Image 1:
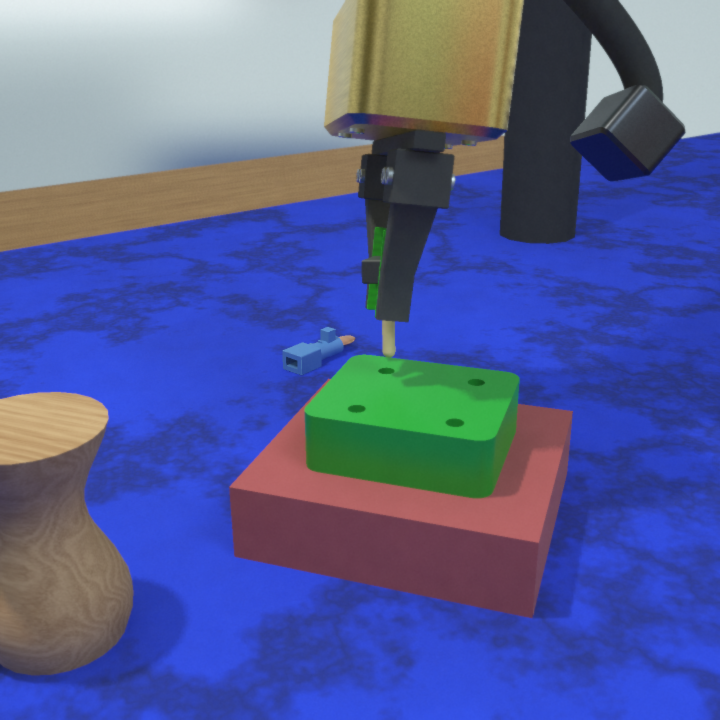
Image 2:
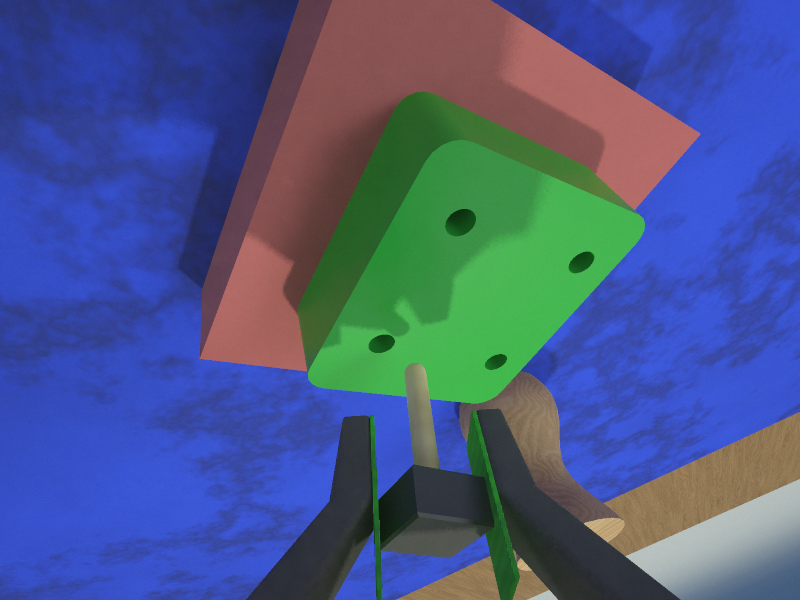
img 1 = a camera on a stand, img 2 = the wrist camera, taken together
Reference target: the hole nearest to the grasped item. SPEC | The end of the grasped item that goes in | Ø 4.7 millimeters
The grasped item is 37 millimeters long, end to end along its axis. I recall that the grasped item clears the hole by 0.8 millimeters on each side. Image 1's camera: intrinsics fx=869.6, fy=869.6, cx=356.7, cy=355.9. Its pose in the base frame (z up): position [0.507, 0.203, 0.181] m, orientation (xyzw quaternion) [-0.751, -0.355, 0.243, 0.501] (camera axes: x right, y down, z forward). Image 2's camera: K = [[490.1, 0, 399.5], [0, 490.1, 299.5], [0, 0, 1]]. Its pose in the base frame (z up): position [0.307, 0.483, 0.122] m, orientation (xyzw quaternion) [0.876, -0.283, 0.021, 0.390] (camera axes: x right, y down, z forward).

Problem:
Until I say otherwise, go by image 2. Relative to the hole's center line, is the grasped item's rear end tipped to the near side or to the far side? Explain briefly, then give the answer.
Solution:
If it were straight, the grasped item would be seen about 54° from end-on
It's seen about 51° from end-on
Its rear end leans 54 - 51 = 3° to the near side, so its tip points to the far side
=> Near side

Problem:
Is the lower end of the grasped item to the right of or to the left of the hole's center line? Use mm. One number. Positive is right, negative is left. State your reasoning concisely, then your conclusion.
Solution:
Tip at (414, 365), hole at (381, 343)
Gap along the axis ≈ 7.8 mm
Pushed straight in, it lands at (404, 339)
Its miss has a component of 23.2 px right
Scale that way ≈ 4.35 px/mm
Offset = 23.2 / 4.35 = 5.3 mm
=> 5.3

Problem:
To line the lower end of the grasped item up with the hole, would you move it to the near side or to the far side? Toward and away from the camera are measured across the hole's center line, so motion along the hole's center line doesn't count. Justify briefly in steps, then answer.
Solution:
Image 2: tip at (414, 365), hole at (381, 343)
Image 1: tip at (389, 357), hole at (386, 370)
Let g be the gap along the axis, d the offset away from image 2's camera, and s the offset to the right in image 2
s ≈ 5.3 mm
In image 2 it looks 6.7 mm out along the axis: 0.77 g + 0.64 d - 0.02 s = 6.7
In image 1 it looks 1.0 mm across the axis (right is positive): -0.92 d + 0.39 s = 1.0
Solving: g = 7.9 mm, d = 1.2 mm
=> Near side

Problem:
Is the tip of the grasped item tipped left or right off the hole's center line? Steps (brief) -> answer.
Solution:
Tip at (414, 365)
30 mm back along its center line: (430, 498)
If it were straight, that would be at (460, 494)
The difference has a component of 30.0 px left
At about 5.66 px/mm, that's 30.0 / 5.66 = 5.3 mm
Its rear end leans asin(5.3 / 30) = 10° that way, so its tip points right
=> Right
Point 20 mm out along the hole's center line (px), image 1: (386, 321)
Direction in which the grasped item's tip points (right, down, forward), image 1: [0.03, 0.98, 0.21]
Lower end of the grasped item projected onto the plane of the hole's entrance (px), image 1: (388, 376)
